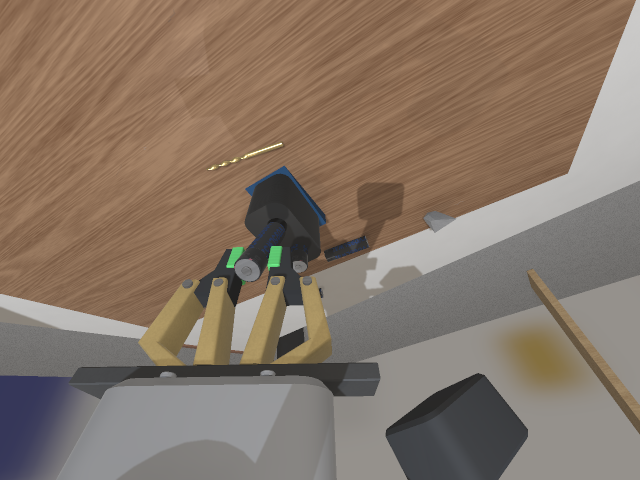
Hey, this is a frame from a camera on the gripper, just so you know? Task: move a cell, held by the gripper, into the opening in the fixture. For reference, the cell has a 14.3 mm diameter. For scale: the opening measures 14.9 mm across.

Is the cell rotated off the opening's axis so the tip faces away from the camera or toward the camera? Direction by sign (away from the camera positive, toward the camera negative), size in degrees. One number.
+15
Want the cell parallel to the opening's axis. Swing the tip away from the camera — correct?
No
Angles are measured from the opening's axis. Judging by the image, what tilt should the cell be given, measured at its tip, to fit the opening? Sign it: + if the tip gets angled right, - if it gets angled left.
-13°
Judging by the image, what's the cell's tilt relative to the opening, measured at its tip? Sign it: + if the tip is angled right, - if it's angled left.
13°
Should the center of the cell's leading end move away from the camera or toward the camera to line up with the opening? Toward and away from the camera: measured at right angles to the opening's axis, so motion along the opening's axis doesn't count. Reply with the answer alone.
Away
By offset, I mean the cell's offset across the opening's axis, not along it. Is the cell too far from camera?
No
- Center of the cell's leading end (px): (275, 231)
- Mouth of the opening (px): (277, 226)
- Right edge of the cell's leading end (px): (285, 234)
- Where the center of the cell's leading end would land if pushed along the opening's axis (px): (276, 221)
